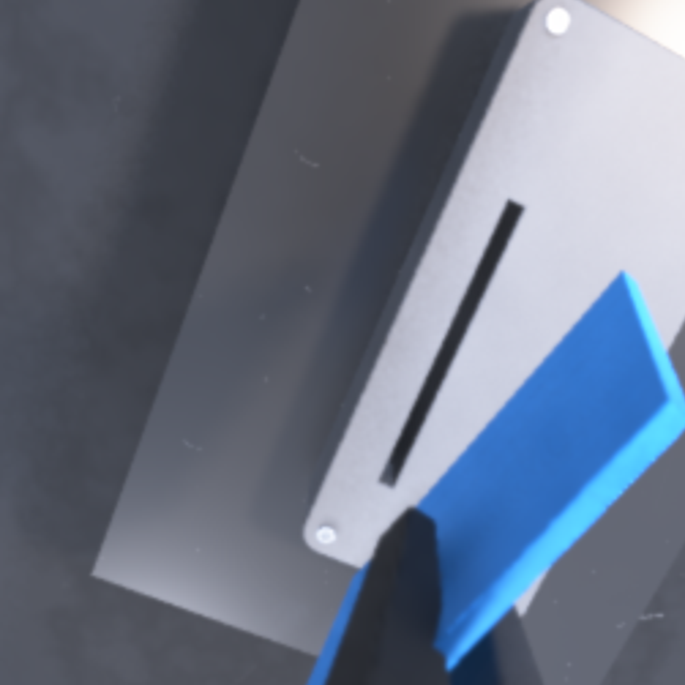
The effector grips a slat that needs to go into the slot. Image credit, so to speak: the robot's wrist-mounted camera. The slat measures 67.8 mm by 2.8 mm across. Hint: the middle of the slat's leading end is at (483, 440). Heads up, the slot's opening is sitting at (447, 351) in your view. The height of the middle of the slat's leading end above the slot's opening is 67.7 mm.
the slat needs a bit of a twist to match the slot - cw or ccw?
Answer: ccw

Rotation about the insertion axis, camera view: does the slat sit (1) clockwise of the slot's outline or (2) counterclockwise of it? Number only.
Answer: 1

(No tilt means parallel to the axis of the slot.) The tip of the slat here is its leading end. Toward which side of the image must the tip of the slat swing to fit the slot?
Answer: Left

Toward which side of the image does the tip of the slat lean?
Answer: Right
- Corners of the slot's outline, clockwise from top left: (508, 199), (524, 207), (393, 488), (378, 482)
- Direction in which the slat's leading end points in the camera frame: [0.12, -0.41, 0.90]
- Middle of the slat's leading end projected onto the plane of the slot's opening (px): (448, 350)
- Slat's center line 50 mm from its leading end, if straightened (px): (533, 569)
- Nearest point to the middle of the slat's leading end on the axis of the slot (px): (482, 442)
